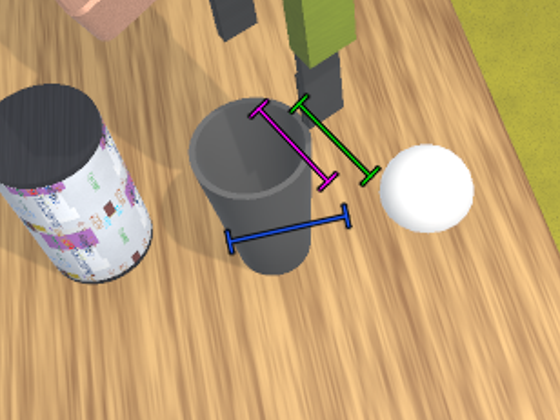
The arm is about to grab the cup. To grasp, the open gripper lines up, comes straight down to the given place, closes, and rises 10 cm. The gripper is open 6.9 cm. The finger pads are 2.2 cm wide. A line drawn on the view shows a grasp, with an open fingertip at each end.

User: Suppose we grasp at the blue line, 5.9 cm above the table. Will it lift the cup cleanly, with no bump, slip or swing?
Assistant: No
